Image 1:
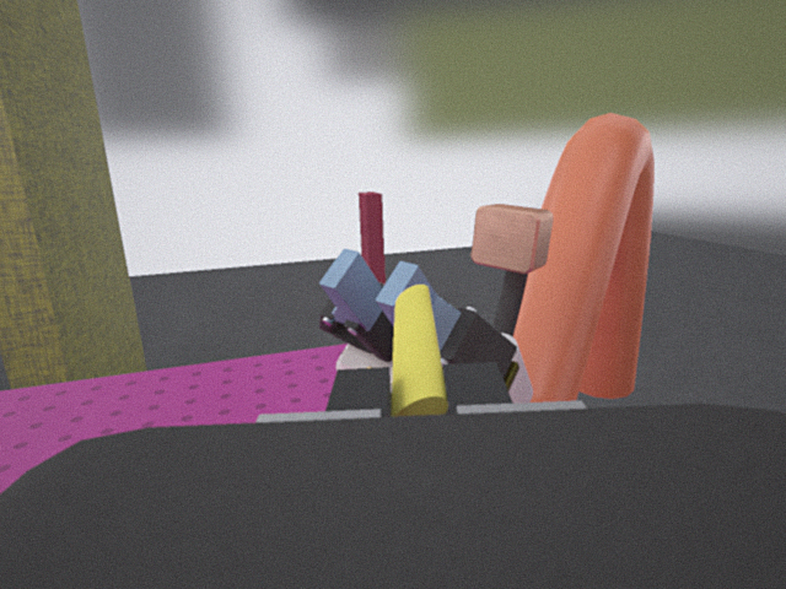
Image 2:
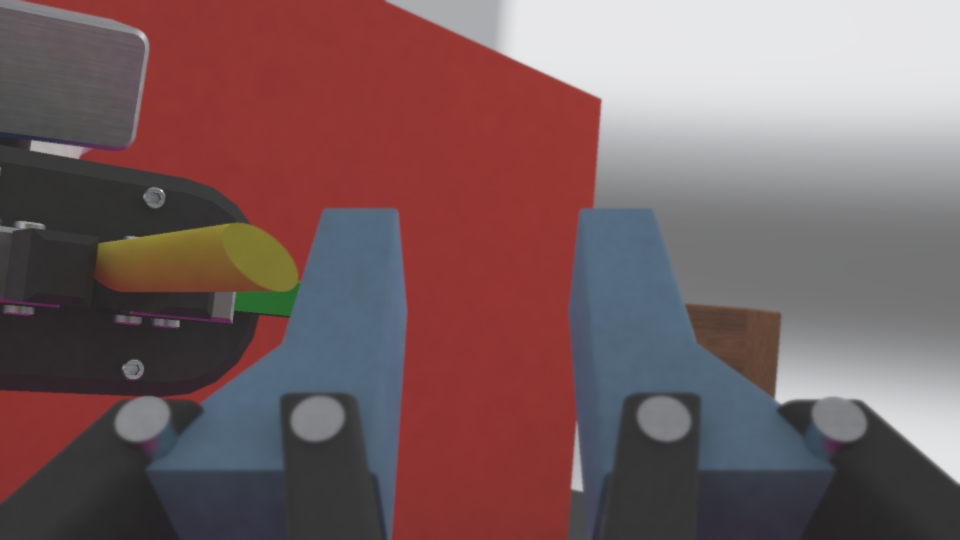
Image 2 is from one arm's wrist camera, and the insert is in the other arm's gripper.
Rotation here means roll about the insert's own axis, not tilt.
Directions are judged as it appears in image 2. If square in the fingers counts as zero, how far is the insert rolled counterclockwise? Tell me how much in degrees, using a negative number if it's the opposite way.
-30
